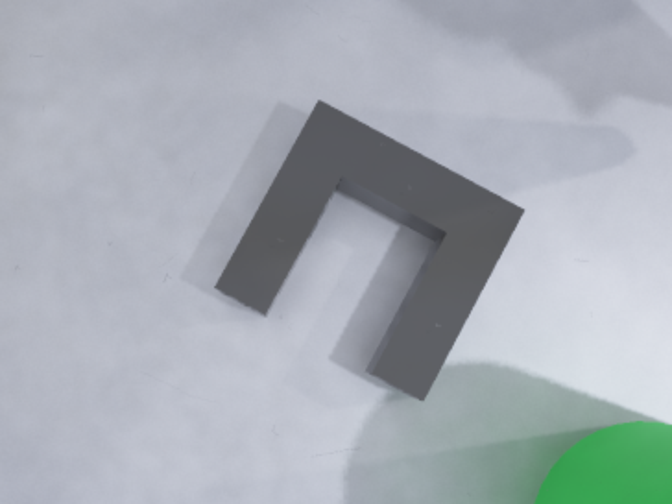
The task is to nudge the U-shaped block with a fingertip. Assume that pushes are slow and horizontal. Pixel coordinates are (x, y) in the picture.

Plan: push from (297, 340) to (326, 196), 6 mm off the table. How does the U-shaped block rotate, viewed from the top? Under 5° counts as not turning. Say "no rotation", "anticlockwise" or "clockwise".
clockwise
